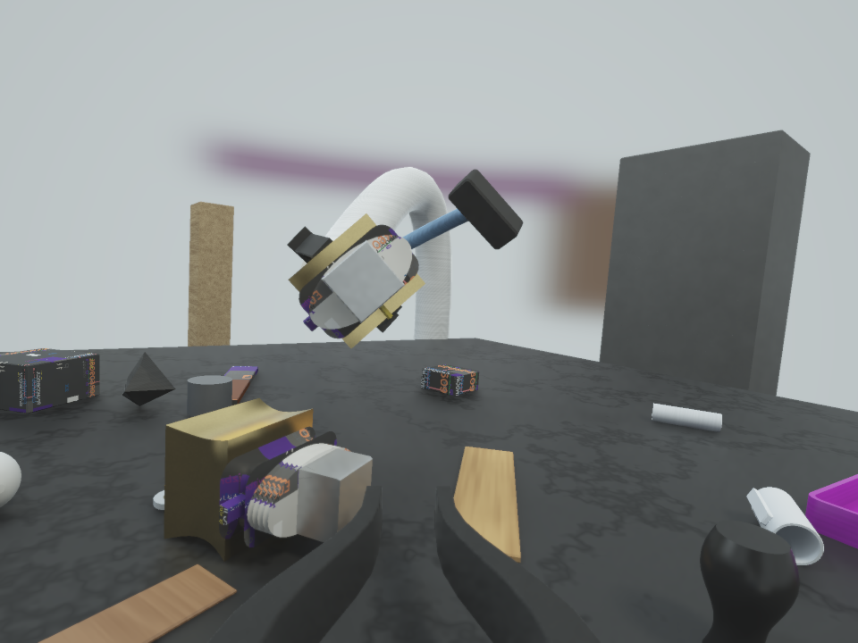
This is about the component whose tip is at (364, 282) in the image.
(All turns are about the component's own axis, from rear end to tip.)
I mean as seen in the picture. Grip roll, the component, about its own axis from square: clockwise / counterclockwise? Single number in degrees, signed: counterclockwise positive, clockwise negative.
-6

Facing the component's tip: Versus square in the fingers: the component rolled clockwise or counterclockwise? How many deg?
6 degrees clockwise

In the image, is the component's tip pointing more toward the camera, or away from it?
Toward
